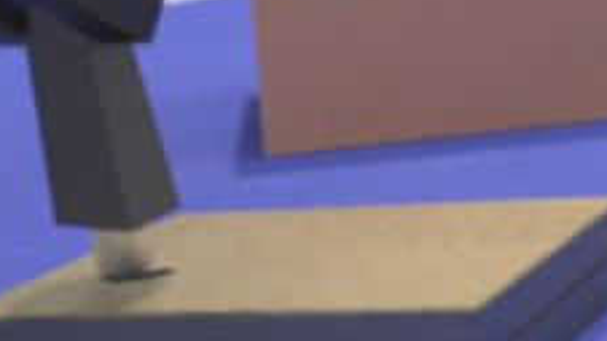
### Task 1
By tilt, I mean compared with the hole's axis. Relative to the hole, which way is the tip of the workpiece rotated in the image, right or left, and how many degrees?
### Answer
Right, 8 degrees

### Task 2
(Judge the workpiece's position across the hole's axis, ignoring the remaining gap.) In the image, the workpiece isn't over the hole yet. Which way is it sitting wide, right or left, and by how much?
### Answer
Left, 1.1 mm

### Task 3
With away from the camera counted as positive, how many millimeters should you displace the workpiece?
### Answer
-3.1 mm

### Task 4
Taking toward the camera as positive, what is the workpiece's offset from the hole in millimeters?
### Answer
-3.1 mm

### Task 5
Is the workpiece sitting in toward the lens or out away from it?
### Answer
out

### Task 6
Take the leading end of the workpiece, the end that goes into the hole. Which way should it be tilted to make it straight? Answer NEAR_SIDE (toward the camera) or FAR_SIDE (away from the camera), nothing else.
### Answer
NEAR_SIDE

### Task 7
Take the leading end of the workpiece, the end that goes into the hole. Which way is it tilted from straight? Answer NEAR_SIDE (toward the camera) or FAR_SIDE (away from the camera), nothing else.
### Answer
FAR_SIDE

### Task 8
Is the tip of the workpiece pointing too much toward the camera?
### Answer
No
